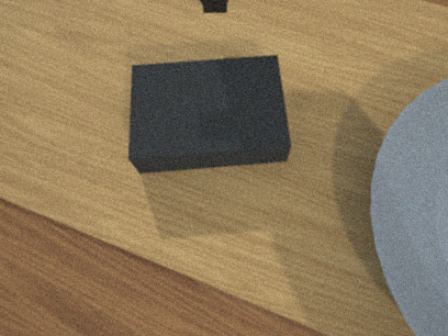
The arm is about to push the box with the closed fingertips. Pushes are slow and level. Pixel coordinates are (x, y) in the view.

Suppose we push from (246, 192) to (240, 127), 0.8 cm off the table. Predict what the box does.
It slides, and turns counterclockwise by about 15° (seen from above).
